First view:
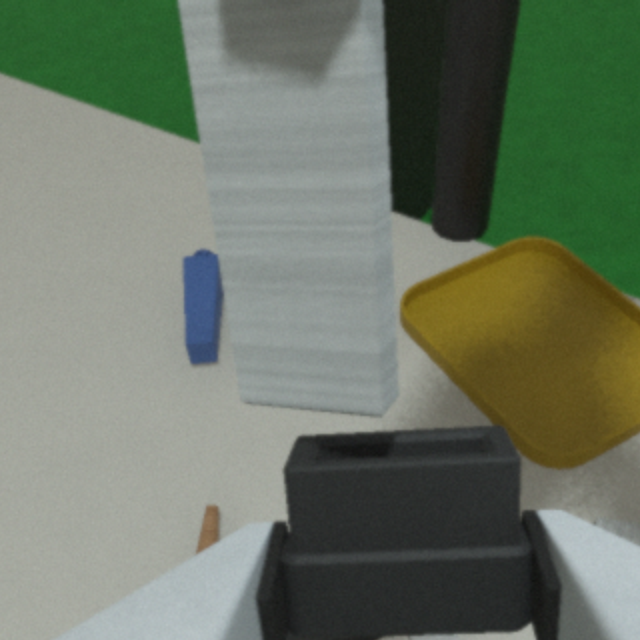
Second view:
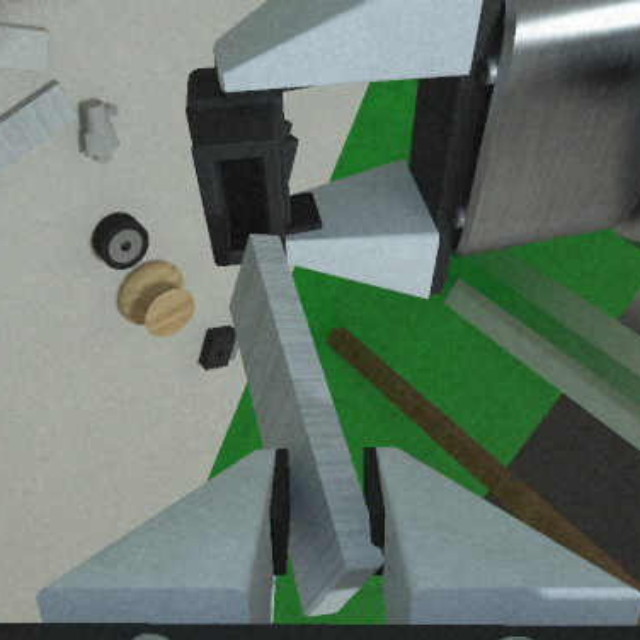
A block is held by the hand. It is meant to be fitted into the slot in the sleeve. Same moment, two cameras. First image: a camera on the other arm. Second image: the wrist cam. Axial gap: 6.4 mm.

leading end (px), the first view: (319, 403)
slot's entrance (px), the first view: (399, 445)
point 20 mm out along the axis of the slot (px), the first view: (392, 290)
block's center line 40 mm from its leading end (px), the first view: (284, 49)
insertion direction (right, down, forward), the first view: [0.07, 0.94, 0.34]
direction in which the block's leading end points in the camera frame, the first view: [0.07, 0.86, 0.50]
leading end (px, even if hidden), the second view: (252, 270)
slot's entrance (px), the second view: (243, 210)
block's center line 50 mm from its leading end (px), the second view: (310, 479)
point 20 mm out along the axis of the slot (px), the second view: (244, 284)
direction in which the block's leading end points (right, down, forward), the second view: [-0.21, -0.82, 0.53]
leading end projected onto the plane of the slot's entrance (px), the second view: (251, 249)
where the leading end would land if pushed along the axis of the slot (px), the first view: (323, 450)

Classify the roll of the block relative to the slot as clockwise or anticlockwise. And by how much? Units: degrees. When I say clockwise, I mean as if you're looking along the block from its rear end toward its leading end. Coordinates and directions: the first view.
clockwise, 20°

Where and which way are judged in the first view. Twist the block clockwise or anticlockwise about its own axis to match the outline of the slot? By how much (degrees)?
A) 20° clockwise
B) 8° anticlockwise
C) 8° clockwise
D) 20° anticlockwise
D

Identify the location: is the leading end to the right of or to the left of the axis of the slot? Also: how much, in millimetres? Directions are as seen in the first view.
left, 10.2 mm

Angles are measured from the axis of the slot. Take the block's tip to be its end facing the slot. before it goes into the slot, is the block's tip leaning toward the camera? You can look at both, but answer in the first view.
no

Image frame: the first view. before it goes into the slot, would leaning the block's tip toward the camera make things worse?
no

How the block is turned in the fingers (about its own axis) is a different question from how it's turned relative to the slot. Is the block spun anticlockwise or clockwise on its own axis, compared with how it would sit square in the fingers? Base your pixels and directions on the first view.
clockwise

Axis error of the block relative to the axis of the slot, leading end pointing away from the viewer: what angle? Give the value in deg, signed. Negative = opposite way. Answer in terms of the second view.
1
